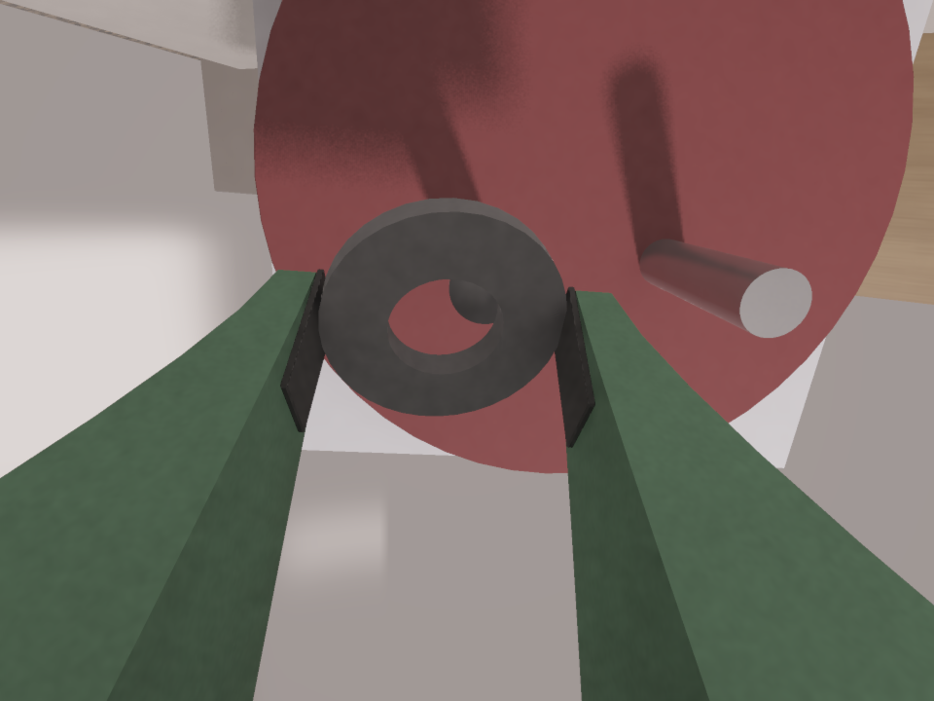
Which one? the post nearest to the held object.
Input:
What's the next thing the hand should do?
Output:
Swing the held object's tail end 6° left and 20° toward the top of the picture, pivoting on its leading end. Shift the held object 6.6 mm right. Then push it straight on.

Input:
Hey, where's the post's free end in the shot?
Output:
(485, 288)

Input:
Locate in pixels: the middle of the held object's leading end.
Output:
(443, 311)

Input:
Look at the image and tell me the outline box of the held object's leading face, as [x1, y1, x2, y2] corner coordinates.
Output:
[322, 197, 556, 395]

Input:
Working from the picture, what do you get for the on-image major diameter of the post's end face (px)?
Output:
73

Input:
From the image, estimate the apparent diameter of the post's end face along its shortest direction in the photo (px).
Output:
71

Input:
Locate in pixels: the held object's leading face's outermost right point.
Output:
(556, 304)

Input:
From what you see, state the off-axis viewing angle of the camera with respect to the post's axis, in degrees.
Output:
12

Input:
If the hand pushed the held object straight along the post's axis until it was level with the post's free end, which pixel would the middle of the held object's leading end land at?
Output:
(444, 295)
